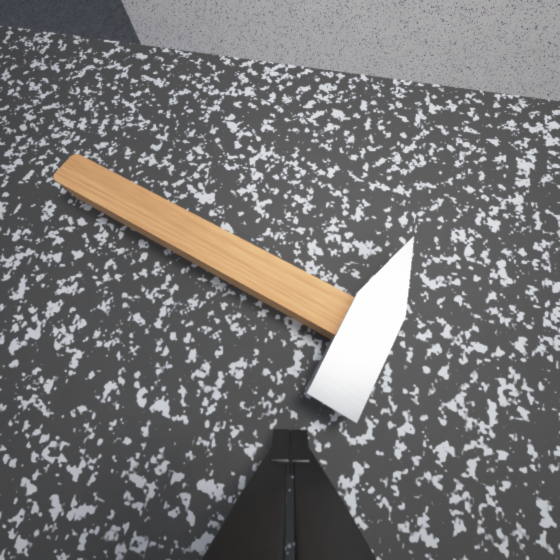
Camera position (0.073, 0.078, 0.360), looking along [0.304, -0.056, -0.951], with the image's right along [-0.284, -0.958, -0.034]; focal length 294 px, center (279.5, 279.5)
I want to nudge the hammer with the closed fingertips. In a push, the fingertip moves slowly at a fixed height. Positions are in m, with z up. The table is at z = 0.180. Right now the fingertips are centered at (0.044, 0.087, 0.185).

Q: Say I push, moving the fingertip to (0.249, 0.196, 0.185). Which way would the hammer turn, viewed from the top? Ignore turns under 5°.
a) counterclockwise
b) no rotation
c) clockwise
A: b

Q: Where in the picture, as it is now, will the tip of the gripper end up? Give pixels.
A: (62, 178)
